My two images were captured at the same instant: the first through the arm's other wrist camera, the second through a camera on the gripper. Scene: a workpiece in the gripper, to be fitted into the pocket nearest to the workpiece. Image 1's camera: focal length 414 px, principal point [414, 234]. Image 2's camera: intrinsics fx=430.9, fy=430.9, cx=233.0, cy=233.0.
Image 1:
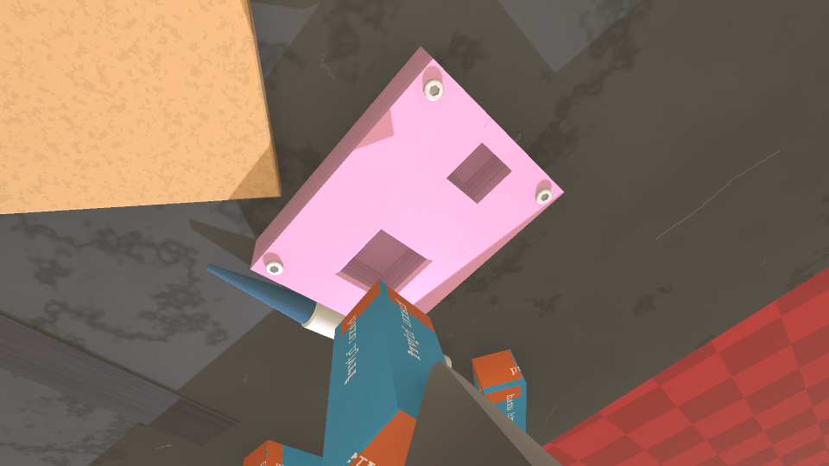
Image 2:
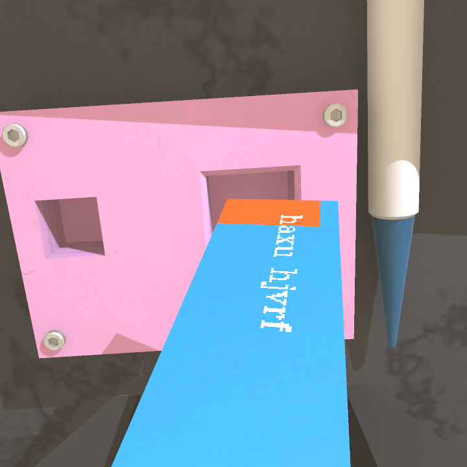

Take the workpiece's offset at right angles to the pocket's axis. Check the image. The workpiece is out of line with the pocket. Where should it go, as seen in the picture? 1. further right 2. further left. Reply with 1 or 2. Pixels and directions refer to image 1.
1

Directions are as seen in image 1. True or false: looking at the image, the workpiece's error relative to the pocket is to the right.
False

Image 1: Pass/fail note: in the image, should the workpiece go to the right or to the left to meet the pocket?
To the right

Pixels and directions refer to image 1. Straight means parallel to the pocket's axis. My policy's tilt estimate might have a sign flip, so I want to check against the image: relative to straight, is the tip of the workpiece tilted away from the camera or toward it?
The tip is tilted away from the camera.

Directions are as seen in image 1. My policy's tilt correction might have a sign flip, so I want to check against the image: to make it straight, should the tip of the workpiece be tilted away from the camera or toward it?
The tip should be tilted toward the camera.

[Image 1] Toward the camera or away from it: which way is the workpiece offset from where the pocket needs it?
Away

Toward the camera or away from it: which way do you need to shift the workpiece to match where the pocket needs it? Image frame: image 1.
Toward

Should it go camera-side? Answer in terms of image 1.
Yes.
